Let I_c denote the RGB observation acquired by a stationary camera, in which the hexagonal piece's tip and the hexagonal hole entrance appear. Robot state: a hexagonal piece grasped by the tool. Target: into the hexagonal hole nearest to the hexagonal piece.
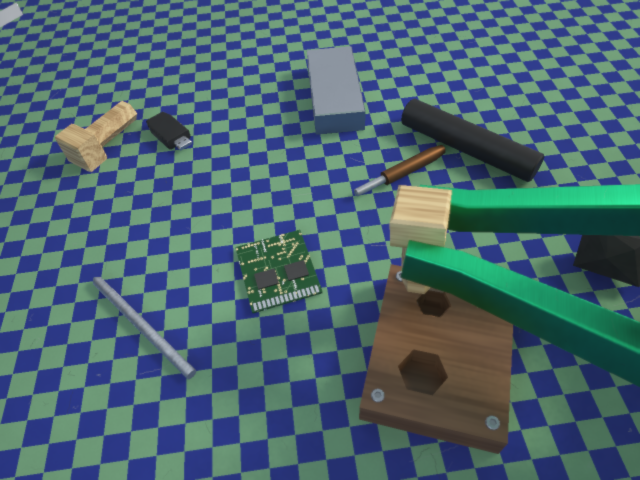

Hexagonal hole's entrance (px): [433, 302]
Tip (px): [417, 281]
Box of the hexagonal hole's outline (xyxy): [417, 289, 449, 316]
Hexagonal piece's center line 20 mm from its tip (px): [419, 249]
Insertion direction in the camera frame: [0.05, 0.60, 0.80]
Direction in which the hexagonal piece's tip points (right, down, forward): [0.12, 0.65, 0.75]
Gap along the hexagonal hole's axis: 9.2 mm
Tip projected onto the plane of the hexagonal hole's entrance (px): [415, 294]
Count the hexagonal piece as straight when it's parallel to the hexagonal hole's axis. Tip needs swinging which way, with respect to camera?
Away from the camera.
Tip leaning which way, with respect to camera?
Toward the camera.
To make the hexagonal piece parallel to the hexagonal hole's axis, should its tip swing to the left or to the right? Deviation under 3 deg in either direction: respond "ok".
Left
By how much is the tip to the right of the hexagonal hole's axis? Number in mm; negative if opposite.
-7.6
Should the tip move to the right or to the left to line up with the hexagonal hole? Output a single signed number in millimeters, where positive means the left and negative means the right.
-7.6
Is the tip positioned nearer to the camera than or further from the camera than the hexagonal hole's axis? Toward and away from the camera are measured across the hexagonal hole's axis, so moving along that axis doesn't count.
Further
